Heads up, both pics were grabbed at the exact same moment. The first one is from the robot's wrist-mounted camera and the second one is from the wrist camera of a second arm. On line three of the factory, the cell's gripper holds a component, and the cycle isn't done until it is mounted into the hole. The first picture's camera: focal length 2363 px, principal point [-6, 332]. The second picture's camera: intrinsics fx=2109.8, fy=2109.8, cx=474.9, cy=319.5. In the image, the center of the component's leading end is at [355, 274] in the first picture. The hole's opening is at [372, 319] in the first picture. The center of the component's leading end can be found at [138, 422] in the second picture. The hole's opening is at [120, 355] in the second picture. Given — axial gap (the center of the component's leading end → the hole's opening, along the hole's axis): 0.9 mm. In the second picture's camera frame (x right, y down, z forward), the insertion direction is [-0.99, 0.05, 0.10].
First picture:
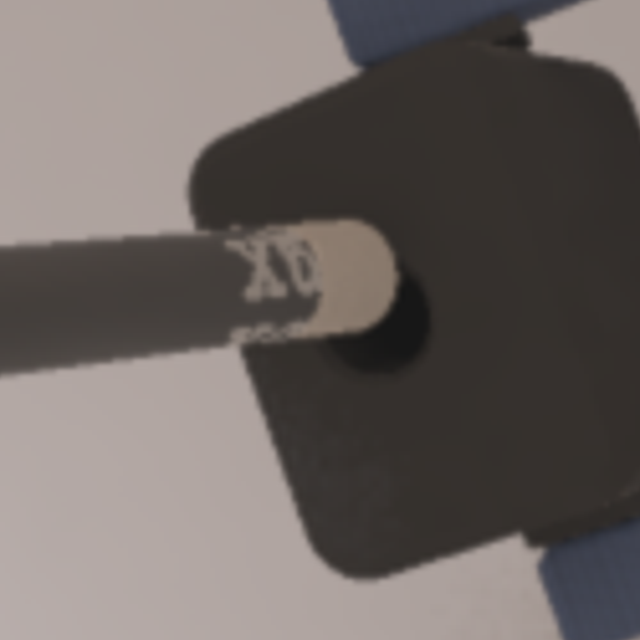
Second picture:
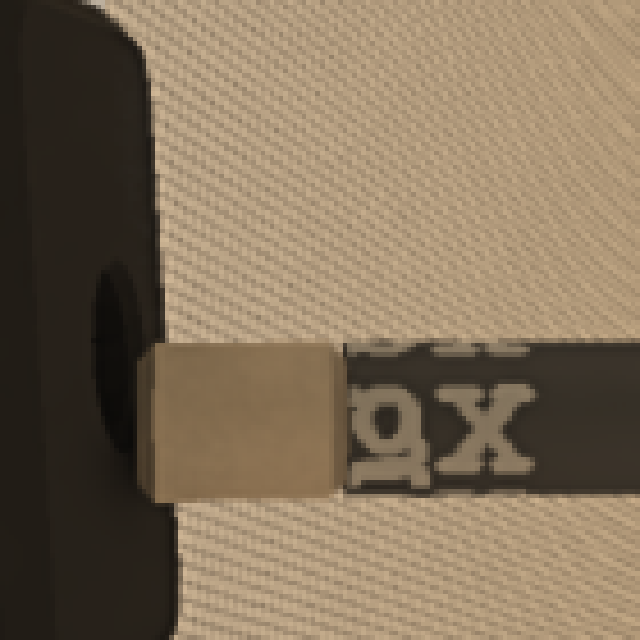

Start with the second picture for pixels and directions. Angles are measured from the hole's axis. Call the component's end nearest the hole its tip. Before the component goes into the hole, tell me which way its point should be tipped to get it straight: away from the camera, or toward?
Away
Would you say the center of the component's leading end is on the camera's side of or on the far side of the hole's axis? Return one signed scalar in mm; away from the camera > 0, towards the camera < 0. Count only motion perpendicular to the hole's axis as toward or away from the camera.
-0.1
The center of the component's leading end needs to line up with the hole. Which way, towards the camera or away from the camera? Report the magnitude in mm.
away, 0.1 mm
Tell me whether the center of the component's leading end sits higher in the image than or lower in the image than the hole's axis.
lower
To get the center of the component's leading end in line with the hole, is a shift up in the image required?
yes
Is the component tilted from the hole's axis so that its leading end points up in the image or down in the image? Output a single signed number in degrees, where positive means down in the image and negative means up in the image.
-2.5
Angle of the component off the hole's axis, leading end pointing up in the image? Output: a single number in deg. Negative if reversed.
2.5
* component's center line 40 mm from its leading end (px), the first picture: [44, 306]
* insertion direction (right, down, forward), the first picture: [0.49, -0.05, 0.87]
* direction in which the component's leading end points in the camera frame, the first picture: [0.66, -0.07, 0.74]
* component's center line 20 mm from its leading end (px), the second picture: [487, 418]
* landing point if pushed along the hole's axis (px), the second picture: [122, 423]
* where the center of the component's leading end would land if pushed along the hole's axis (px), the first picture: [359, 274]
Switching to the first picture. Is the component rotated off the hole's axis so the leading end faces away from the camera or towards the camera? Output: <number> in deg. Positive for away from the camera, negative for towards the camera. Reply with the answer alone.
-12.7
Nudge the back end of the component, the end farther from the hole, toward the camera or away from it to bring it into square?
Toward the camera
